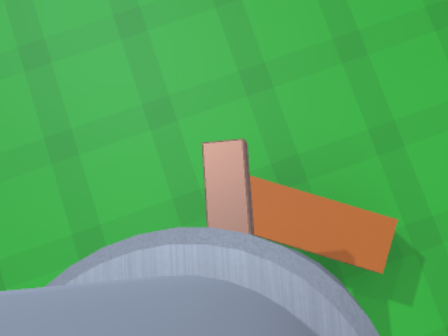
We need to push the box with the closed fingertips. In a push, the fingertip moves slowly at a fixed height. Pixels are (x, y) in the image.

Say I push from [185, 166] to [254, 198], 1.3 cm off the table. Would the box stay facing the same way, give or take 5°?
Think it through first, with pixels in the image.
In the image, it goes mostly right.
The center of mass is at [314, 226].
The push's line passes through the center of mass.
Pushing right, through the center of mass, slides it with almost no turn.
Answer: Yes.
